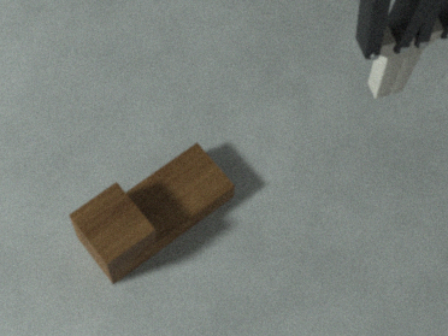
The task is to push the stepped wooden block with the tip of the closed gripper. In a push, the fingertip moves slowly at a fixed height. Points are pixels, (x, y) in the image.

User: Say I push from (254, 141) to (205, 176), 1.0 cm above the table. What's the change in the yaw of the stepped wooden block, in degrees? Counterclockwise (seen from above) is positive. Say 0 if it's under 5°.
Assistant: 0
